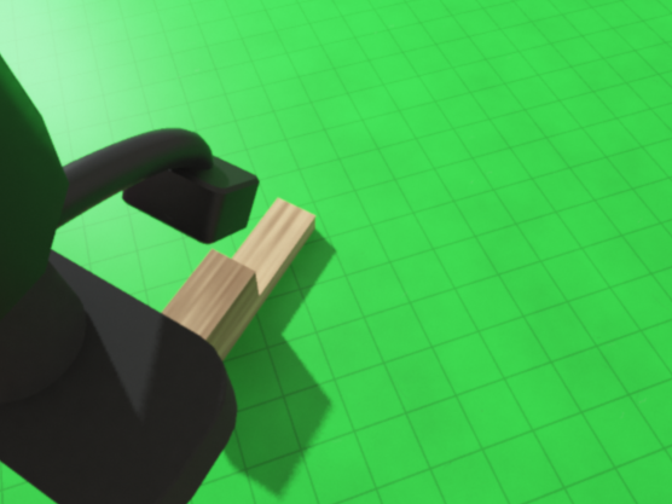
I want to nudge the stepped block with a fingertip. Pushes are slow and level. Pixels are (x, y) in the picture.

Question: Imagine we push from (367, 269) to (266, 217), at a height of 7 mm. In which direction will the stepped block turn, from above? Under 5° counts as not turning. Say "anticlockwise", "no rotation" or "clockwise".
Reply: anticlockwise

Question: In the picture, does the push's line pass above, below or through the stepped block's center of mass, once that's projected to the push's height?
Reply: Above it

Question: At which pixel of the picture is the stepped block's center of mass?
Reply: (229, 294)

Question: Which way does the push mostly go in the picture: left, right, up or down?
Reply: left
